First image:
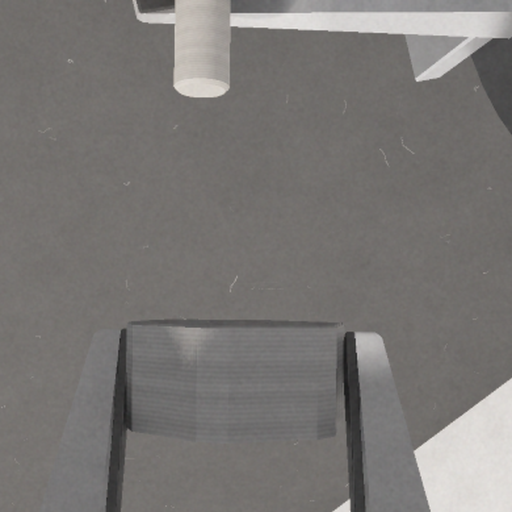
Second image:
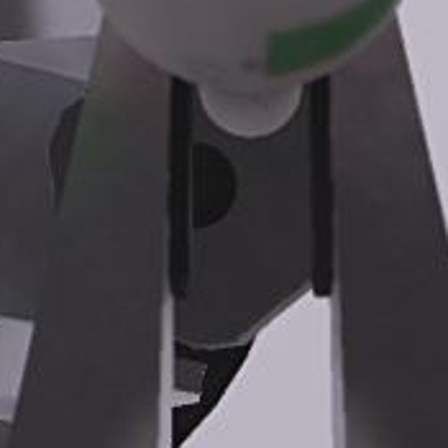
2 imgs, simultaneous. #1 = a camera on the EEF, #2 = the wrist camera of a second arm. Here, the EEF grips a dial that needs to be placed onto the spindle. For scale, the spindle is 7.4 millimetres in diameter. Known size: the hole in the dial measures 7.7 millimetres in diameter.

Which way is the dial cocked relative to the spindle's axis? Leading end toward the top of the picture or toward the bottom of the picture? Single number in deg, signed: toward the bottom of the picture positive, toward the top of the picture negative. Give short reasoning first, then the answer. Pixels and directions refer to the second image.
Leading end at (194, 185)
10 mm back along its center line: (204, 196)
If it were straight, that would be at (197, 194)
The difference has a component of 1.2 px toward the bottom of the picture
At about 10.7 px/mm, that's 1.2 / 10.7 = 0.1 mm
Its rear end leans asin(0.1 / 10) = 1° that way, so its leading end points toward the top of the picture
=> -1
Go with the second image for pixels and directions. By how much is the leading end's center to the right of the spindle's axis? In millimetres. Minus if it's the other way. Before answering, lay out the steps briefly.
Leading end at (194, 185), spindle at (250, 86)
Gap along the axis ≈ 30.8 mm
Pushed straight on, it lands at (180, 147)
Its miss has a component of 69.1 px left
Scale that way ≈ 13.84 px/mm
Offset = 69.1 / 13.84 = 5.0 mm
=> -5.0
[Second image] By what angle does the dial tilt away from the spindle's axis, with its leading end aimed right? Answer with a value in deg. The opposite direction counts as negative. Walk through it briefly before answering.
Leading end at (194, 185)
10 mm back along its center line: (204, 196)
If it were straight, that would be at (197, 194)
The difference has a component of 6.6 px right
At about 10.56 px/mm, that's 6.6 / 10.56 = 0.6 mm
Its rear end leans asin(0.6 / 10) = 3° that way, so its leading end points left
=> -3
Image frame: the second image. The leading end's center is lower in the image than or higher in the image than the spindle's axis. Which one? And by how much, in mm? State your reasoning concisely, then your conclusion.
Leading end at (194, 185), spindle at (250, 86)
Gap along the axis ≈ 30.8 mm
Pushed straight on, it lands at (180, 147)
Its miss has a component of 60.3 px toward the bottom of the picture
Scale that way ≈ 13.86 px/mm
Offset = 60.3 / 13.86 = 4.4 mm
=> 4.4 mm lower
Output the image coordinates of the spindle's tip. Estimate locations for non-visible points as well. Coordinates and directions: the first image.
(201, 90)
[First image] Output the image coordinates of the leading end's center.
(238, 322)
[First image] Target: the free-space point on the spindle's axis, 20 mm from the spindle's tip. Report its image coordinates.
(199, 241)
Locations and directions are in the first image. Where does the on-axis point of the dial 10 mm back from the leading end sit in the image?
(237, 401)
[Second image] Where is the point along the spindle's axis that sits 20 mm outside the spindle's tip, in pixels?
(250, 121)
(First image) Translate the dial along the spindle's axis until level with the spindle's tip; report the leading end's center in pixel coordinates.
(241, 81)
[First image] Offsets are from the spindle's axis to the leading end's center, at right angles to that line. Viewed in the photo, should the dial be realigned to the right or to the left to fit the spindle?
Left
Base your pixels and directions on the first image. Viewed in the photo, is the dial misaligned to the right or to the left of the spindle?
Right
